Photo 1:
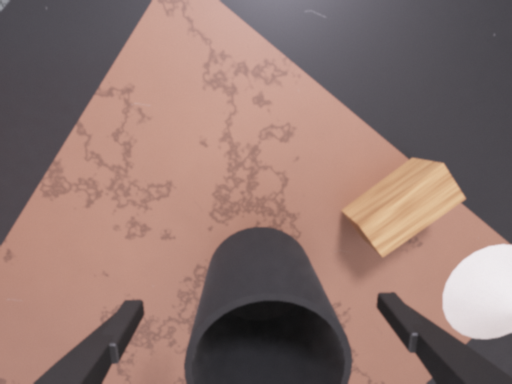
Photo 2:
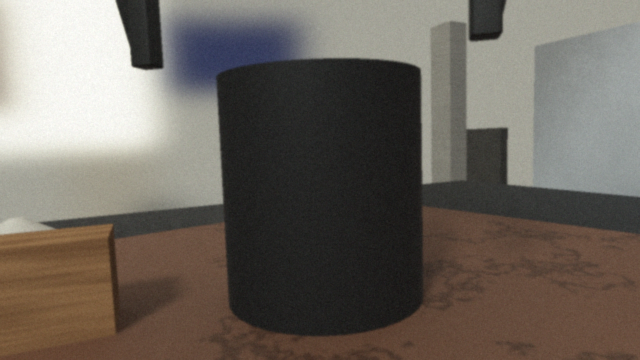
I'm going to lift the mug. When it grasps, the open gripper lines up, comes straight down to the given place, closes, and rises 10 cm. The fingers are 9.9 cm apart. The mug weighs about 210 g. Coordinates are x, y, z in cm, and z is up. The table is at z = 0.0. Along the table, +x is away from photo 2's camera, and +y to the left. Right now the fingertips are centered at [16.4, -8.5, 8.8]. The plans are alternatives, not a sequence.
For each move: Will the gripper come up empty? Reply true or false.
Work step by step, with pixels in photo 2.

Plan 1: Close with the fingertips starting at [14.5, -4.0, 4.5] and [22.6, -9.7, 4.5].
Open fingertips: [135, 208] and [334, 175]
Their height above the table: 4.5 cm
Way in: a finger hits the mug at [342, 87].
Answer: true

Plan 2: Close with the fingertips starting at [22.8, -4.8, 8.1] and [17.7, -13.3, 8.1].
Open fingertips: [225, 100] and [444, 78]
Their height above the table: 8.1 cm
Way in: clear.
The fingers overlap it by 0.5 cm from their tips.
Width at the pads: 7.7 cm
Once gripped, the pads press on it about 5° from head-on.
Weight: about 210 g
Center of mass: [332, 201], 0.5 cm horizontally from the middle of where it's gripped
The pads can hold that.
Answer: false

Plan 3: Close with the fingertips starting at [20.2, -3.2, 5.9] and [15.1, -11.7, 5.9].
Open fingertips: [173, 151] and [414, 146]
Their height above the table: 5.9 cm
Way in: clear.
The fingers overlap it by 2.7 cm from their tips.
They meet a corner or a slope.
That's too steep for friction to hold.
Answer: true

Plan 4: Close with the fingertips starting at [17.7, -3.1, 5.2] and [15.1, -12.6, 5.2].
Open fingertips: [145, 174] and [445, 170]
Their height above the table: 5.2 cm
Way in: clear.
The fingers overlap it by 3.4 cm from their tips.
They meet a corner or a slope.
That's too steep for friction to hold.
Answer: true

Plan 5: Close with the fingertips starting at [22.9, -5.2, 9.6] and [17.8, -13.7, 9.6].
Open fingertips: [233, 68] and [454, 34]
Their height above the table: 9.6 cm
Way in: clear.
Between the pads: nothing. They close 1.0 cm short of it.
Answer: true
